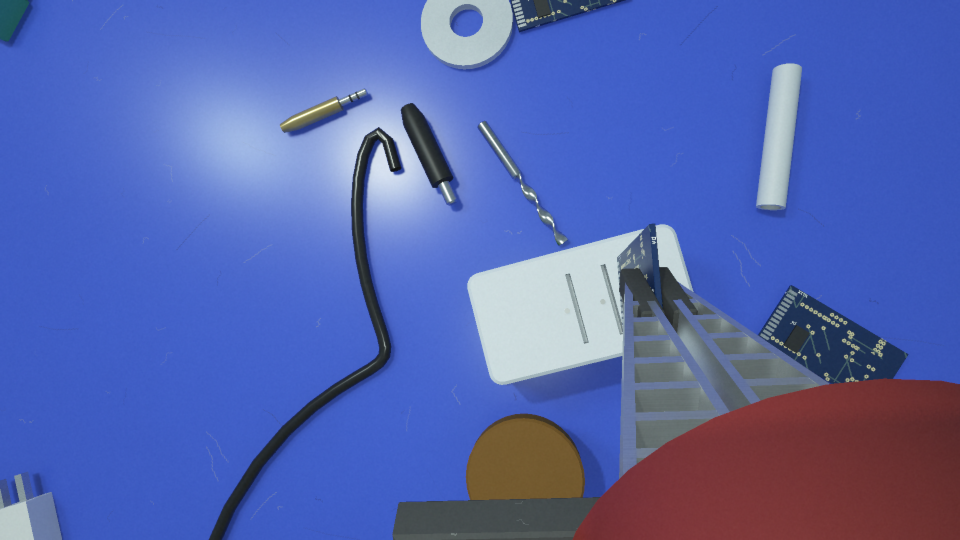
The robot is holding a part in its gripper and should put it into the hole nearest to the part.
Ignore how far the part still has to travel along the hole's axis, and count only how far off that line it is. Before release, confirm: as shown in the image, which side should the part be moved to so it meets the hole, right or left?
Left

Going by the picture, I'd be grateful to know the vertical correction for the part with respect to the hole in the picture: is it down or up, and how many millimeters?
Down, 1.4 mm

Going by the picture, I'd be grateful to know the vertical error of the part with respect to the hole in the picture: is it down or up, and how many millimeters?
Up, 1.4 mm

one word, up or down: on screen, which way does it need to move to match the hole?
down

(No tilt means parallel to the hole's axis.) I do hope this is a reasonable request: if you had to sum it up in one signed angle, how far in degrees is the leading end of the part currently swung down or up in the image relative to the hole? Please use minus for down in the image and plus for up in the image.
-4°

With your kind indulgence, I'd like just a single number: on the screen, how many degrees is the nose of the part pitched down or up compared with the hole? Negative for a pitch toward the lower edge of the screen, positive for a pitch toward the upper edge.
-4°

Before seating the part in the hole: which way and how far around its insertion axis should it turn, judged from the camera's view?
counterclockwise 12°
